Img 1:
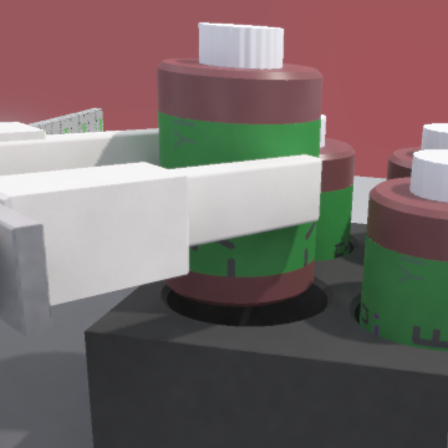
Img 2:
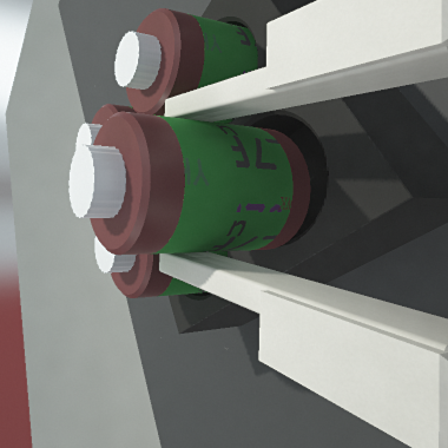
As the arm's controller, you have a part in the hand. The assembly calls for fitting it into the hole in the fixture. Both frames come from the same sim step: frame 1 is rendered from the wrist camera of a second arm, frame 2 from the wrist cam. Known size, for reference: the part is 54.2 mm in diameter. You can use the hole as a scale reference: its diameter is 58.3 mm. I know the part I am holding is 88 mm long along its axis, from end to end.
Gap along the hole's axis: 3.0 mm
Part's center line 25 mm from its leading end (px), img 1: (240, 214)
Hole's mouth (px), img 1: (248, 292)
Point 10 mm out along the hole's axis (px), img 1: (249, 266)
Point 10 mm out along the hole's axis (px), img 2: (250, 176)
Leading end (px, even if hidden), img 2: (262, 188)
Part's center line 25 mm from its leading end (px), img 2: (218, 186)
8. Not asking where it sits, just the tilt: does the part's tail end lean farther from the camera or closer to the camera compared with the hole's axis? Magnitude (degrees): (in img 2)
0°
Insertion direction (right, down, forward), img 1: [-0.06, 0.93, 0.37]
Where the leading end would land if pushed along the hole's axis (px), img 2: (267, 188)
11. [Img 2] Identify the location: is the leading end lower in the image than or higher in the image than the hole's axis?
Lower
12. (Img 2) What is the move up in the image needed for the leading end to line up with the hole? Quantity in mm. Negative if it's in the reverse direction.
5.1
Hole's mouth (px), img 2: (267, 177)
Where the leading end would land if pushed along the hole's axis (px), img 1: (239, 288)
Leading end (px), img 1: (239, 280)
